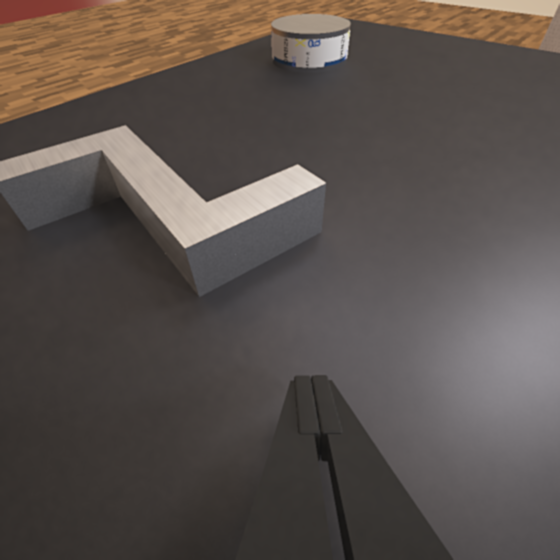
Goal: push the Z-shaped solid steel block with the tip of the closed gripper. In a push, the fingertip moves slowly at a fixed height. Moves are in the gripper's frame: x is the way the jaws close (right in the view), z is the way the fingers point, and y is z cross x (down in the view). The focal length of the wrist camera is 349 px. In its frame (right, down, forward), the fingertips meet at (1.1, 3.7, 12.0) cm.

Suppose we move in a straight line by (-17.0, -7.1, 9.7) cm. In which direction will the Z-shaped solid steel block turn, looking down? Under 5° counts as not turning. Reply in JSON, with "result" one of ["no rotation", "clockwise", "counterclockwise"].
{"result": "clockwise"}

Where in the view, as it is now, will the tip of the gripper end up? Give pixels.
(4, 195)
